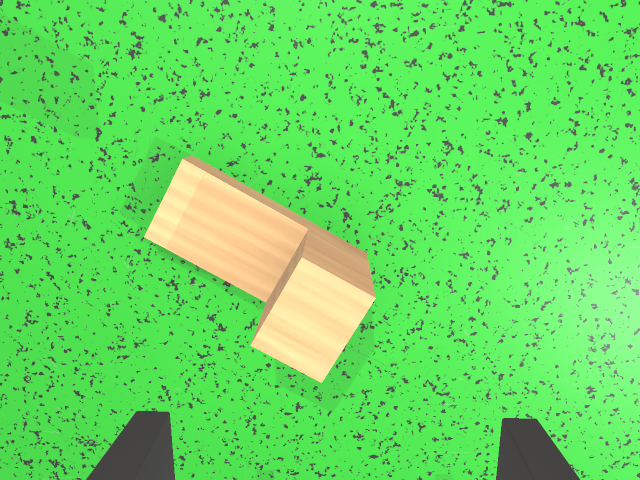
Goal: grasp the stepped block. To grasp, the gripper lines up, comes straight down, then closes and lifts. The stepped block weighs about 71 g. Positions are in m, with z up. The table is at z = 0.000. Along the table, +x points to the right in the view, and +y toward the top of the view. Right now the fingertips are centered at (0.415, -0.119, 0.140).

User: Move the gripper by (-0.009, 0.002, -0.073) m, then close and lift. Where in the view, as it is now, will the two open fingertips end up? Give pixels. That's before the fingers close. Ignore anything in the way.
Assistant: (207, 320) and (411, 323)

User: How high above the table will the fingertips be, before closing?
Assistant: 0.067 m

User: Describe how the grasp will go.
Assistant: The fingers miss it, and close on air.

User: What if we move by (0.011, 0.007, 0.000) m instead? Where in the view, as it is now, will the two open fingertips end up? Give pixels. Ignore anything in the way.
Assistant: (217, 432) and (547, 438)

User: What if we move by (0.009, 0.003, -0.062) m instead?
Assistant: (252, 331) and (469, 335)
